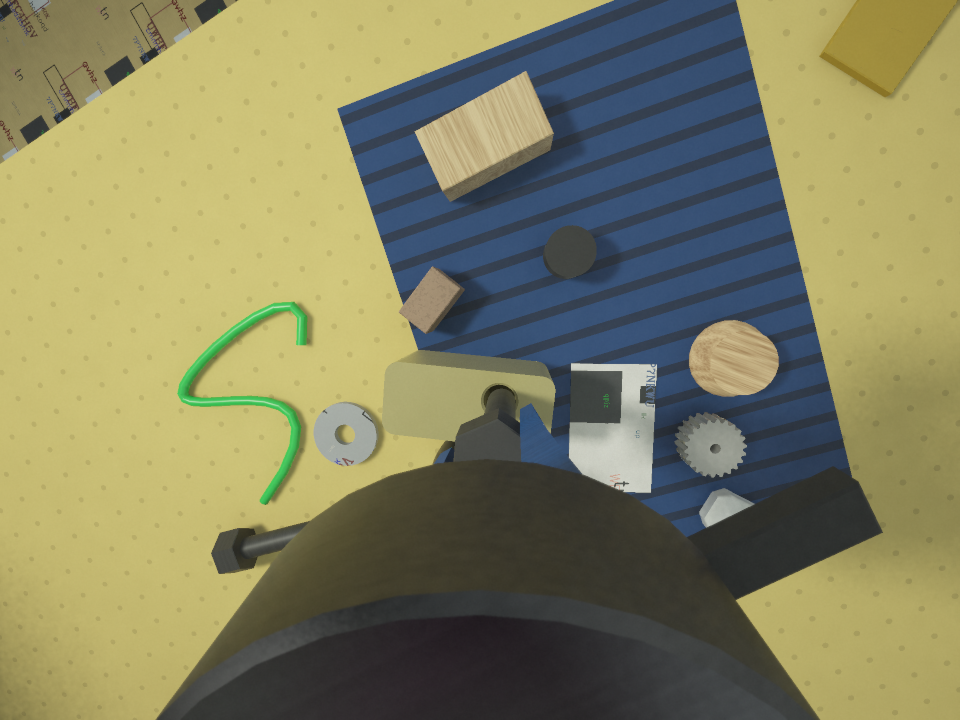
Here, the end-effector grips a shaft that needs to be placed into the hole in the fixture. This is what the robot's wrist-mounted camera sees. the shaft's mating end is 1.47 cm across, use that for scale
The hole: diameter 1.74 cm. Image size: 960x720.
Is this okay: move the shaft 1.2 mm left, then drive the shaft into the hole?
Yes. It's already straight, so go ahead.

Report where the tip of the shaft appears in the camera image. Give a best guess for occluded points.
[501, 401]

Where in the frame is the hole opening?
[499, 401]

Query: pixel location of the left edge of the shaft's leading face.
[489, 401]

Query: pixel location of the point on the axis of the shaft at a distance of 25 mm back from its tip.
[499, 413]

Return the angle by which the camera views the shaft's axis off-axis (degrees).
13

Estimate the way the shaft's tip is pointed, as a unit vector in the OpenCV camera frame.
[0.08, -0.14, 0.99]

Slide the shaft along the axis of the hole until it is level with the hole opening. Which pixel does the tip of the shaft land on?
[501, 400]

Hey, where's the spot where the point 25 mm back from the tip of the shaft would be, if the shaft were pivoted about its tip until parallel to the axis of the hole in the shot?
[499, 413]

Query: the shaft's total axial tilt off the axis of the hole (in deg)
0
